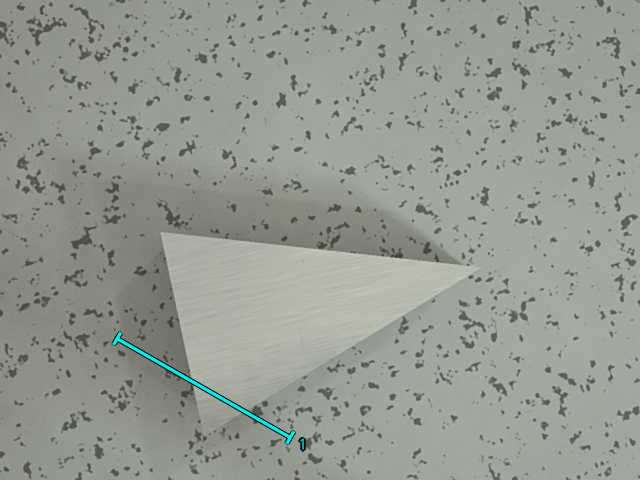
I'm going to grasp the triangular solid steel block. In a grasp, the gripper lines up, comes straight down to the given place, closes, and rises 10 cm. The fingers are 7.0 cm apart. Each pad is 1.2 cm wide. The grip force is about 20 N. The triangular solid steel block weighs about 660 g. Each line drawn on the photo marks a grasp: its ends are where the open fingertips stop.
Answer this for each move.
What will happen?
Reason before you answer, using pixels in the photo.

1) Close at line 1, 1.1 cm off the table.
Open fingertips: [117, 338] and [290, 437]
Way in: clear.
The fingers overlap it by 1.3 cm from their tips.
They meet a corner or a slope.
That's too steep for friction to hold.
Answer: It slips out of the fingers as they lift.
